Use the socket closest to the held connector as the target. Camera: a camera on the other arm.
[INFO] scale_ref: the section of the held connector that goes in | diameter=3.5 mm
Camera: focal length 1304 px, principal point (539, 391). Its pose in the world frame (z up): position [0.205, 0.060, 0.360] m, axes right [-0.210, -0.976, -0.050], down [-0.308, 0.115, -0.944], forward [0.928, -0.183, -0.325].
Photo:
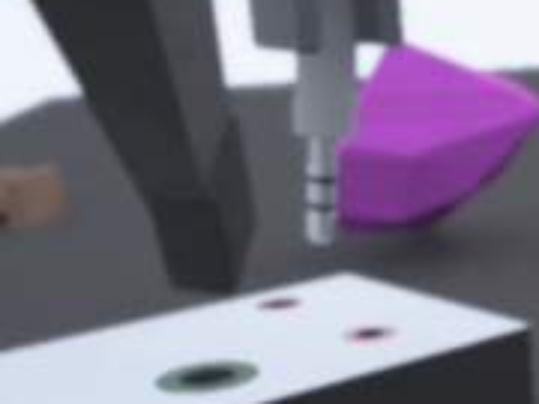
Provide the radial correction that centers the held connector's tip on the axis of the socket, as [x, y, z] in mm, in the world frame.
[1.1, -5.3, 0.0]
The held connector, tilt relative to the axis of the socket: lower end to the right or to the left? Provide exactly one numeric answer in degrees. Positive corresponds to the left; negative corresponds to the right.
8
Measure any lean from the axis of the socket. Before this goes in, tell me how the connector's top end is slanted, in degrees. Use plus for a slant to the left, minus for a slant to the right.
-8°
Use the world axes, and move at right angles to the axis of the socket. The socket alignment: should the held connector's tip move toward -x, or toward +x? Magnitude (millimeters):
+x, 1.1 mm
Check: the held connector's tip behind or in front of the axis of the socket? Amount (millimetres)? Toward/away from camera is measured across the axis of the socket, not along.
In front, 1.3 mm
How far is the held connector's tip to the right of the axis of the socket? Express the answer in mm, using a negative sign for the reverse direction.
-5.3
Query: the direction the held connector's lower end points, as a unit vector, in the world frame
[0.02, 0.14, -0.99]
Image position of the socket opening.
(369, 333)
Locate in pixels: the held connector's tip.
(320, 240)
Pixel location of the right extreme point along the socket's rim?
(385, 332)
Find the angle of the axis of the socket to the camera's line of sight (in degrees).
74 deg
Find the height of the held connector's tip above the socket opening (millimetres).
13.6 mm
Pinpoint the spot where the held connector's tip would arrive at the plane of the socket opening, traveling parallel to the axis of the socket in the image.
(330, 340)
